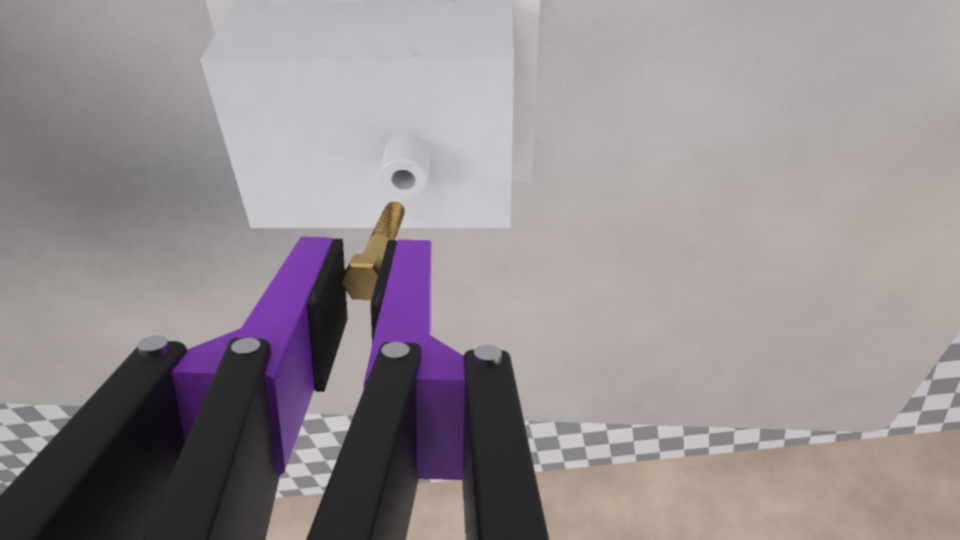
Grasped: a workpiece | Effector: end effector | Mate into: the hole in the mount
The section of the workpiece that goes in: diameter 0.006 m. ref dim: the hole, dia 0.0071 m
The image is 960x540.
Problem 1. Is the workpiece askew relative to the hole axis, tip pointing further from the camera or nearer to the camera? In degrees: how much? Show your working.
If it were straight, the workpiece would be seen about 40° from end-on
It's seen about 24° from end-on
Its rear end leans 40 - 24 = 16° nearer to the camera, so its tip points further from the camera
So: Further, 16 degrees

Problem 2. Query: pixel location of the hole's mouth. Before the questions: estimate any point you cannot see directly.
(403, 179)

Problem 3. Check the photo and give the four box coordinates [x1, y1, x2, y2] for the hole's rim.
[391, 169, 415, 189]

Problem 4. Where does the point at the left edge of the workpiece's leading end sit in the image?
(384, 208)

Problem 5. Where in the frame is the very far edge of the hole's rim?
(401, 189)

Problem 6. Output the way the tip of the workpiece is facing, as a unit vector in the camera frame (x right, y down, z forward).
[0.07, -0.45, 0.89]

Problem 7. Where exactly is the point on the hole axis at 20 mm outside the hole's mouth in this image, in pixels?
(396, 224)

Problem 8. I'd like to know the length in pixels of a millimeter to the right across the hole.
3.5

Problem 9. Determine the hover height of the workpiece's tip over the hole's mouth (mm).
13.4 mm

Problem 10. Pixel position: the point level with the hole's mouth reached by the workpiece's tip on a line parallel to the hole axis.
(399, 181)

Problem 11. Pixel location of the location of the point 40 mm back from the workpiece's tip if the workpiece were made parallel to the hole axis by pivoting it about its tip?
(378, 317)

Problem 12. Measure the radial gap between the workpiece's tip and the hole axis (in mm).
1.3 mm
